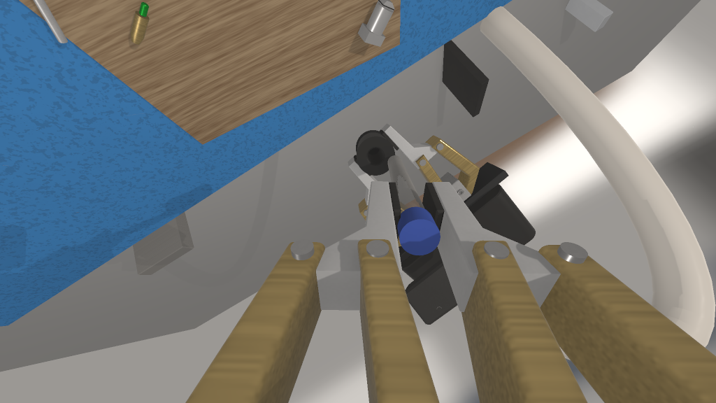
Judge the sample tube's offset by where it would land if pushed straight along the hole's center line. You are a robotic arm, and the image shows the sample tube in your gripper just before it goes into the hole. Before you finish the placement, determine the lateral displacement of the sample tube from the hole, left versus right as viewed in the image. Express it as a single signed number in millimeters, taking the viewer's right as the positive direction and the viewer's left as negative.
+11.1 mm

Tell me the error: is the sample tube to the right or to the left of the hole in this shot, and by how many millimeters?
To the right, 11.1 millimeters

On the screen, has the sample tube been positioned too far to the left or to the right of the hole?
It has been positioned too far to the right.

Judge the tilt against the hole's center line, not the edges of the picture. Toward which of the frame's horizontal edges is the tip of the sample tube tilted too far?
Toward the top edge

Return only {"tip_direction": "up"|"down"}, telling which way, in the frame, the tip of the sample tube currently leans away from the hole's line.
{"tip_direction": "up"}

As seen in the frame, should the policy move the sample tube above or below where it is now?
Above

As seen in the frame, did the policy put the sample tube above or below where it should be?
Below

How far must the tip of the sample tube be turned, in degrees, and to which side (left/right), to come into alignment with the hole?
3 degrees, left

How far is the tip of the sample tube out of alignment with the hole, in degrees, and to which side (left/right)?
3 degrees, right
